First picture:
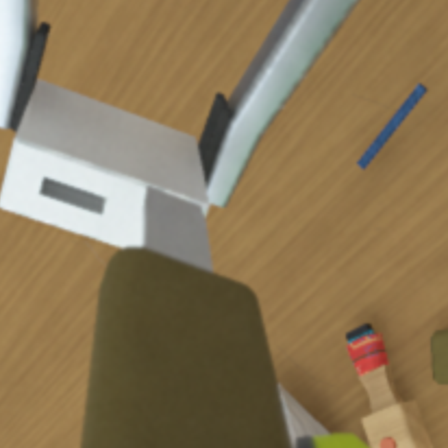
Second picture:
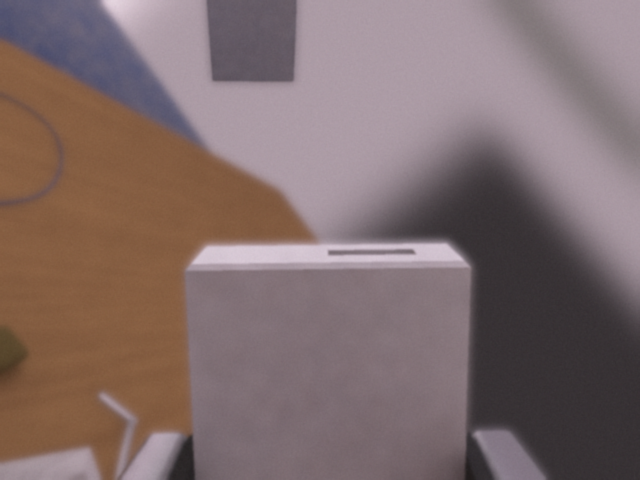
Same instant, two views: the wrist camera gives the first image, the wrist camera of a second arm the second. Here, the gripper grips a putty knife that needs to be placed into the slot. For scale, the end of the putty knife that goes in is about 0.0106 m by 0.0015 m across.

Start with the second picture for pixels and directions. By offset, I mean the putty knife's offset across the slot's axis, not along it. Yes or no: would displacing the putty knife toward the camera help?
No

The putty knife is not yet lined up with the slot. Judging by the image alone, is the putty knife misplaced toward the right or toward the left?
Toward the left
